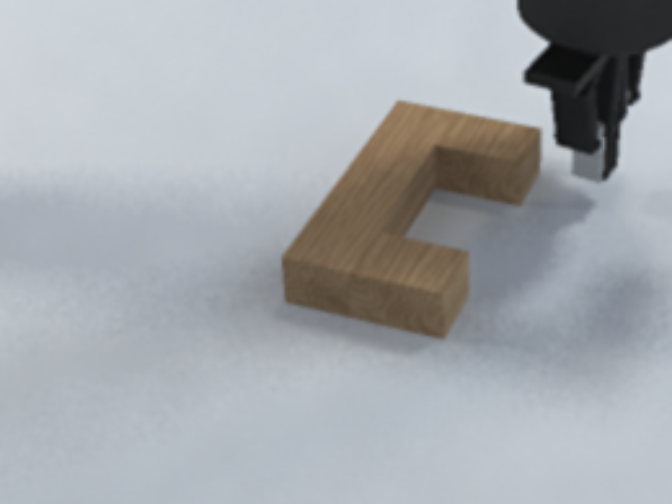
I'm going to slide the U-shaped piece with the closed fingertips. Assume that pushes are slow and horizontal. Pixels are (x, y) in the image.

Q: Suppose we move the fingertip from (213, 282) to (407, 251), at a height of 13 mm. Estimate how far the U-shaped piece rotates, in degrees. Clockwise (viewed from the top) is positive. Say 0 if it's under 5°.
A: -35
